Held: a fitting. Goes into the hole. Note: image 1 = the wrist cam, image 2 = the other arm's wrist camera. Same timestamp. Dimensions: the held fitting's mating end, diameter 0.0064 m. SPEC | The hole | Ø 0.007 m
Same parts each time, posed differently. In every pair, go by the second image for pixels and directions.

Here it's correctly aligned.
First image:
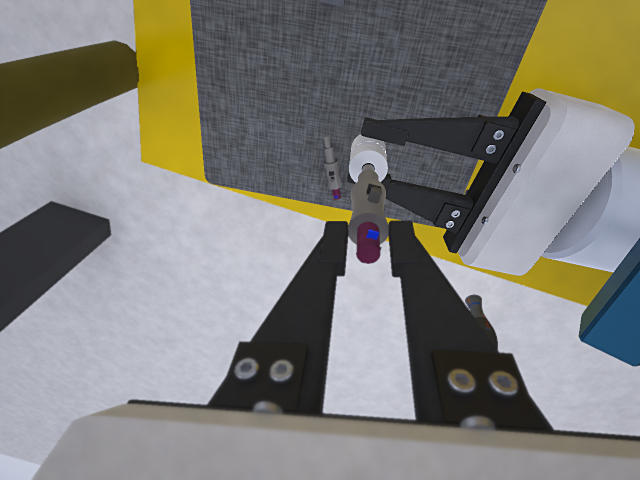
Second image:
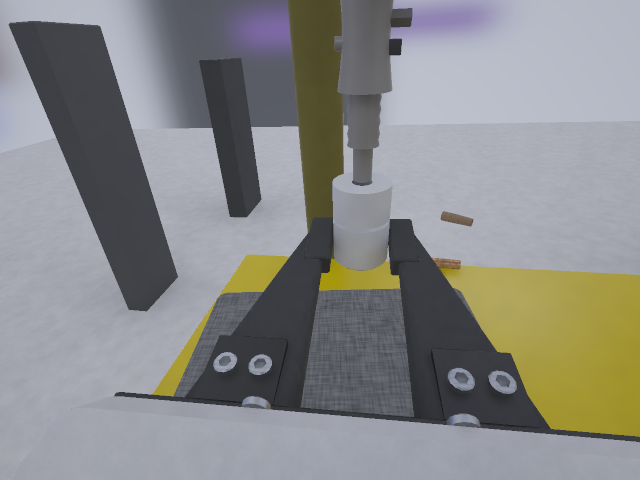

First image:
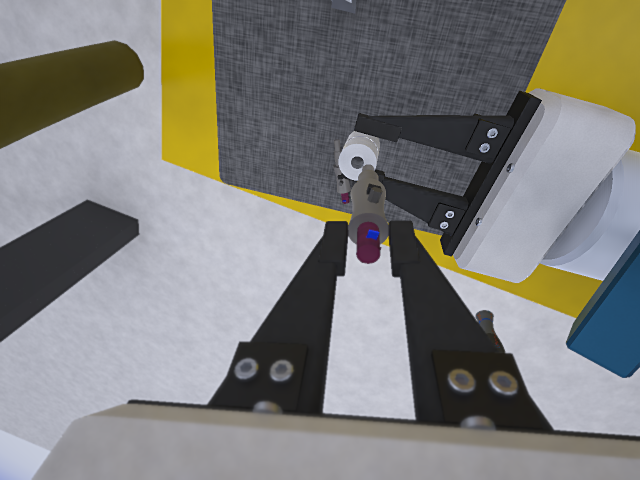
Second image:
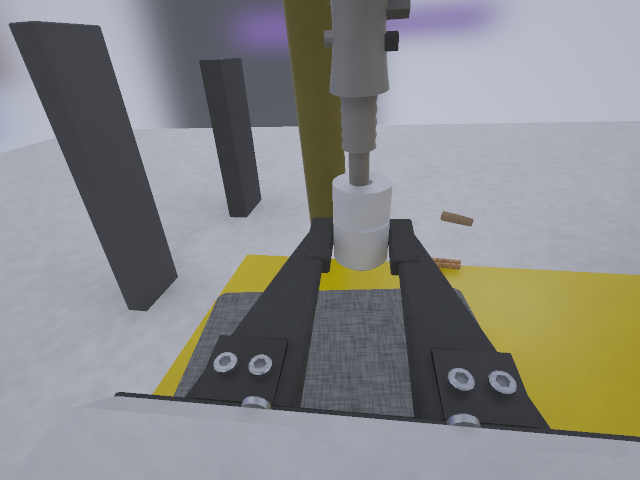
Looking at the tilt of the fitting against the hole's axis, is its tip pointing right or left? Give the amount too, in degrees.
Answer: Right, 1 degree
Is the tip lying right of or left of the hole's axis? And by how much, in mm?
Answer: Left, 1.0 mm
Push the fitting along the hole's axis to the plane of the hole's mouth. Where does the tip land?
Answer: (358, 189)

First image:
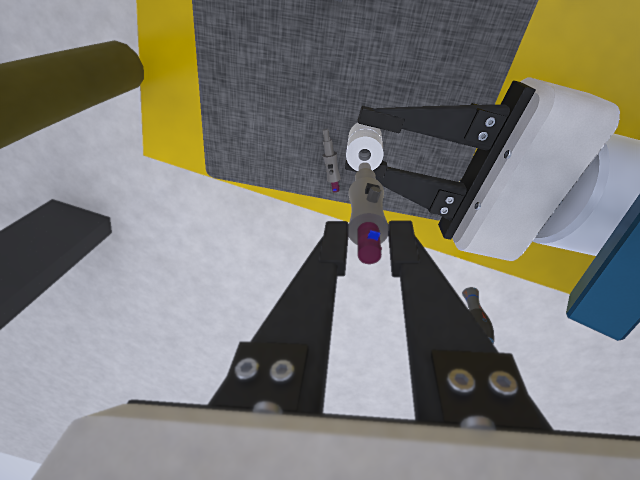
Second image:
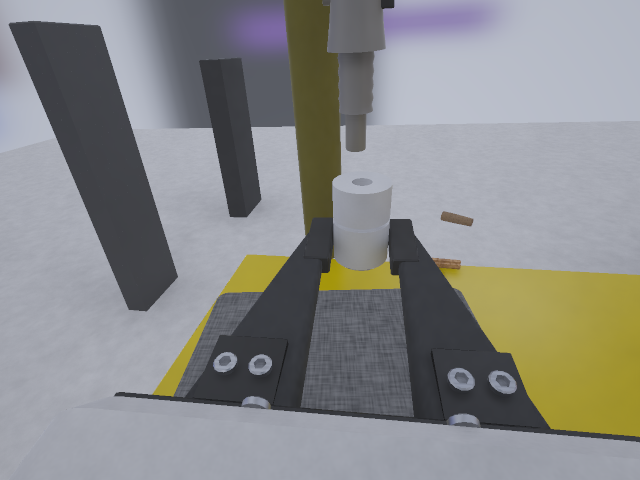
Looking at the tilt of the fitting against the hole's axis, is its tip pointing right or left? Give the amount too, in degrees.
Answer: Right, 1 degree
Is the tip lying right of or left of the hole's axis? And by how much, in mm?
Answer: Left, 2.3 mm
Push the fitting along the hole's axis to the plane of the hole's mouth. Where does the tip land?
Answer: (355, 182)

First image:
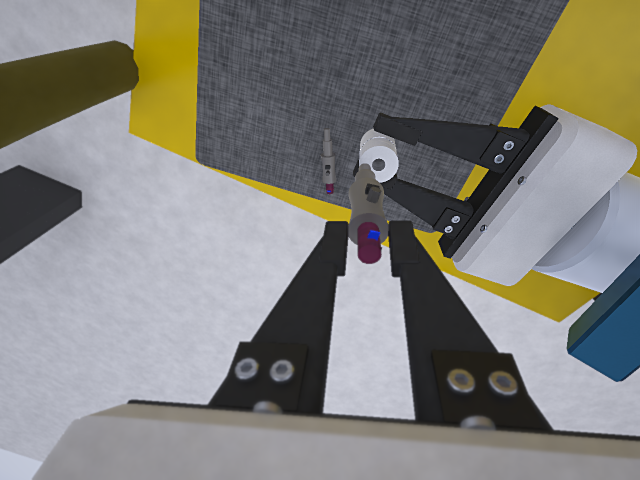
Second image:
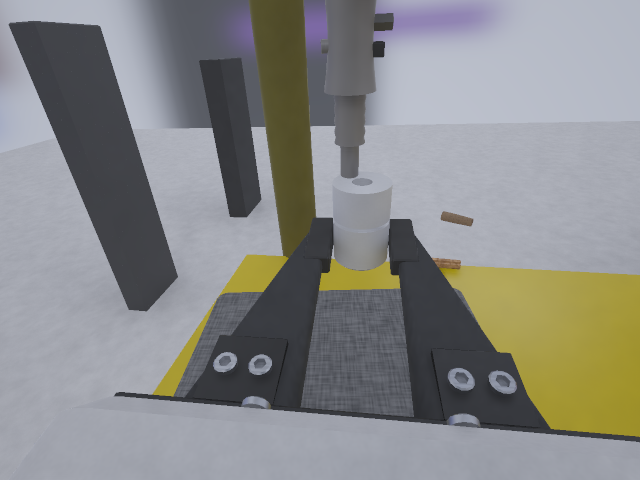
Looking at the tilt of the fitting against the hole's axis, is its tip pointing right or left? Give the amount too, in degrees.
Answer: 0 degrees
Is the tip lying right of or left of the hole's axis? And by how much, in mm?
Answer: Left, 4.4 mm
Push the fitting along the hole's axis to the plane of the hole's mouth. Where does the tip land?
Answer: (349, 175)

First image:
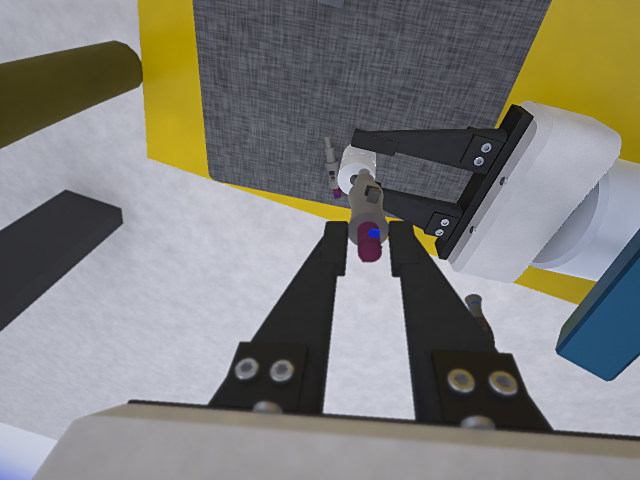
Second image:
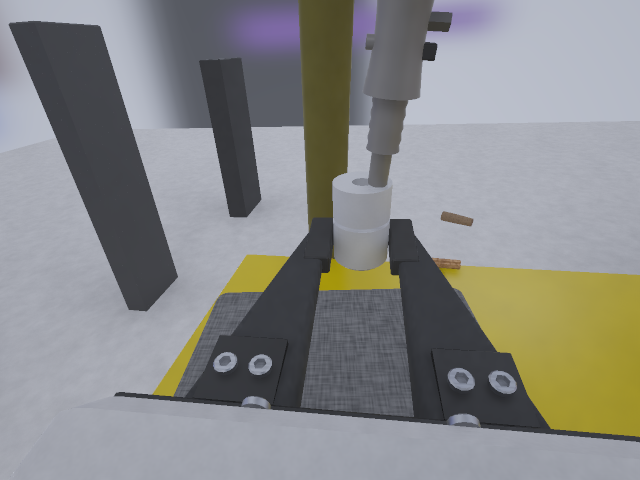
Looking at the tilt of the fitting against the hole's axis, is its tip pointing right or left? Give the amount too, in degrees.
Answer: Left, 5 degrees
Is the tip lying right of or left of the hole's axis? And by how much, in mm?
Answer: Right, 5.1 mm
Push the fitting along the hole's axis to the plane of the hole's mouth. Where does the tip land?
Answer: (377, 185)
